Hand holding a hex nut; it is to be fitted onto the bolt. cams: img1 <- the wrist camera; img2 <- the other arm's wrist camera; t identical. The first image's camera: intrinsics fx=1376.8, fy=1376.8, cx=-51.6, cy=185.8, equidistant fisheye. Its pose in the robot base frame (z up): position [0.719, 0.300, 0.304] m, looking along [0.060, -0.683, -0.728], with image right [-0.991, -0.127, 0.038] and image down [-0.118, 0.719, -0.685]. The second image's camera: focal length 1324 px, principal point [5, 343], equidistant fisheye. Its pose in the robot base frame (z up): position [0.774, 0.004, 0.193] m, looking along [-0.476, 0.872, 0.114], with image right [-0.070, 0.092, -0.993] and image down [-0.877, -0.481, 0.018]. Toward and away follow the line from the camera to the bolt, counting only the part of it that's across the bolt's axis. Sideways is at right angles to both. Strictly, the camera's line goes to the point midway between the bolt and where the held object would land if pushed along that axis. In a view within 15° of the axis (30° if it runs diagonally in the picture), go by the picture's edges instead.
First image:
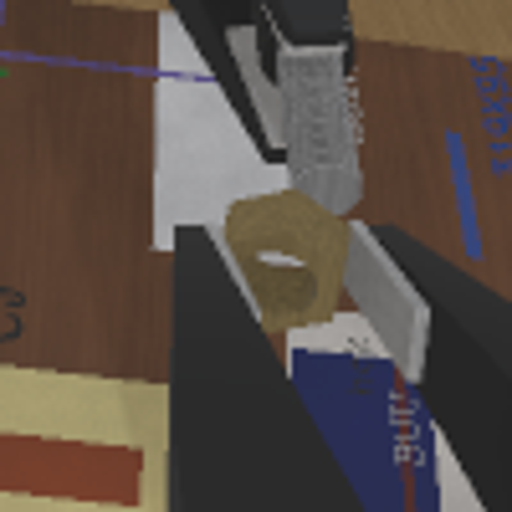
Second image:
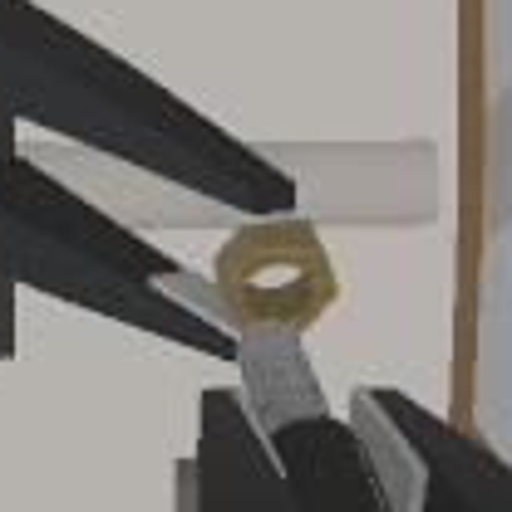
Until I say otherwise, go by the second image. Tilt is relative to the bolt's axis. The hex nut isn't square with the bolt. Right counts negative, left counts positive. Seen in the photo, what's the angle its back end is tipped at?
-6°
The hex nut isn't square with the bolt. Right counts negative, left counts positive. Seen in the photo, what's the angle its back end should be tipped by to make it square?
6°
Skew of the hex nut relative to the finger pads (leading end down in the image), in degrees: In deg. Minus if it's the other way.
18
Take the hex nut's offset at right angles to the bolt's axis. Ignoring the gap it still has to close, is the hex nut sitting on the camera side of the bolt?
Yes
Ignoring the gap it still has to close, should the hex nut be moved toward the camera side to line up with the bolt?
No
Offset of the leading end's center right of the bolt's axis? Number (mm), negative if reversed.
4
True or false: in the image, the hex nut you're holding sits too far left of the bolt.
False
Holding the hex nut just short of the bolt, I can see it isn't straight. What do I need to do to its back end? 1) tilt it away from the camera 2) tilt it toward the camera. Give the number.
1
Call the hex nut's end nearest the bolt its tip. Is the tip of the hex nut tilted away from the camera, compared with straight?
Yes
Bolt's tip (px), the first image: [326, 192]
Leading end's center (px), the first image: [286, 238]
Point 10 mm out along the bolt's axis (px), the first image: [332, 244]
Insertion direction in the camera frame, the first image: [0.12, -0.65, 0.75]
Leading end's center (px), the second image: [279, 293]
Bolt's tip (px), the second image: [267, 347]
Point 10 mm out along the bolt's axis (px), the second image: [256, 316]
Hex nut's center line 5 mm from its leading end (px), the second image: [274, 273]
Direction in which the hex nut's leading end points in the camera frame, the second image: [-0.03, 0.64, -0.77]
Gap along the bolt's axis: 7 mm
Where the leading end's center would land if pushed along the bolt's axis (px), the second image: [287, 314]
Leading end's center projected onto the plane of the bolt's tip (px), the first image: [283, 204]
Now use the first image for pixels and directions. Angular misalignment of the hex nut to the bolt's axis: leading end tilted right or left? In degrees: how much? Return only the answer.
Right, 12 deg
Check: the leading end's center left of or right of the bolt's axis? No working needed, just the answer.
Left
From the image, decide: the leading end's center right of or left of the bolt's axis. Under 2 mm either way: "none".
Left
